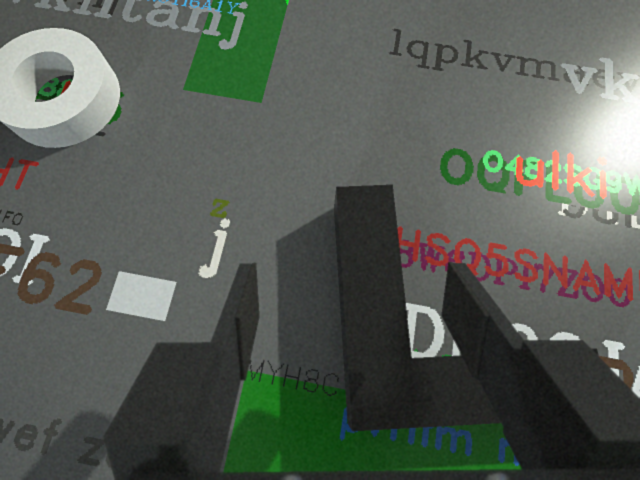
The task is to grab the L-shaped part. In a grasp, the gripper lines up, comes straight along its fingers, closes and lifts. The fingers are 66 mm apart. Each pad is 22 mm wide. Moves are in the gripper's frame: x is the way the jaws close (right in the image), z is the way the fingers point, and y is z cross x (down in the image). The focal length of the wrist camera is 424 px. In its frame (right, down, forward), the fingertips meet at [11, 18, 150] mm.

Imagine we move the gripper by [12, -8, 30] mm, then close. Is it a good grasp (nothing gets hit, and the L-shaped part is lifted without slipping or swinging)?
No

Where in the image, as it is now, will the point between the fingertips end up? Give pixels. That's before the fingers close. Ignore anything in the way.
[375, 237]
